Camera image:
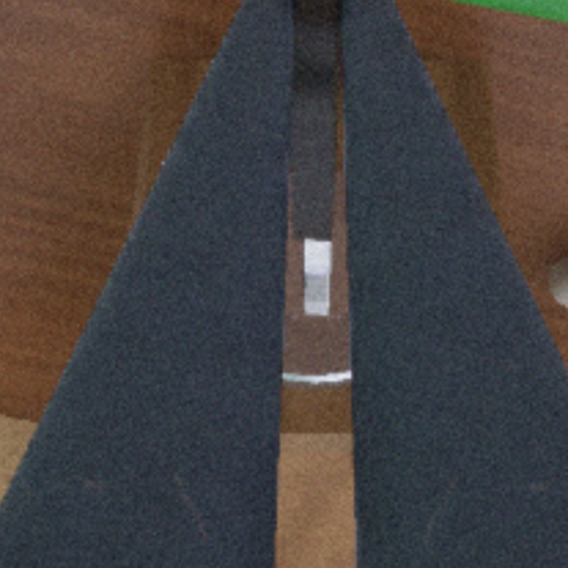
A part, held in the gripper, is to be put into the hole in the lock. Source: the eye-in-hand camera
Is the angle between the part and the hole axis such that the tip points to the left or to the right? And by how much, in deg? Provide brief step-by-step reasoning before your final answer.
Tip at (317, 305)
30 mm back along its center line: (318, 76)
If it were straight, that would be at (318, 76)
The difference has a component of 0.0 px to the left
At about 12.02 px/mm, that's 0.0 / 12.02 = 0.0 mm
Its back end leans asin(0.0 / 30) = 0° that way
=> 0°
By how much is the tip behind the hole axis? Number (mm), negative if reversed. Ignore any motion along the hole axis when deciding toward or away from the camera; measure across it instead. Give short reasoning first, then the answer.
Tip at (317, 305), hole at (314, 267)
Gap along the axis ≈ 8.4 mm
Pushed straight in, it lands at (317, 360)
Its miss has a component of 93.0 px toward the viewer
Scale that way ≈ 8.3 px/mm
Offset = 93.0 / 8.3 = 11.2 mm
=> -11.2
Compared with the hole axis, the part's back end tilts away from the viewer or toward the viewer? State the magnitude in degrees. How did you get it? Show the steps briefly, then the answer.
If it were straight, the part would be seen about 38° from end-on
It's seen about 38° from end-on
Its back end leans 38 - 38 = 0°
=> 0°
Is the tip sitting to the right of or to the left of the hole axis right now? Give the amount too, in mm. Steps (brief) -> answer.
Tip at (317, 305), hole at (314, 267)
Gap along the axis ≈ 8.4 mm
Pushed straight in, it lands at (317, 360)
Its miss has a component of 3.4 px to the right
Scale that way ≈ 10.03 px/mm
Offset = 3.4 / 10.03 = 0.3 mm
=> Right, 0.3 mm
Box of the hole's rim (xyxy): [302, 239, 325, 296]
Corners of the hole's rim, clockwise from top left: (303, 239), (325, 239), (325, 296), (302, 296)
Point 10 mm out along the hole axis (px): (314, 202)
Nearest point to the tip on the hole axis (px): (314, 212)
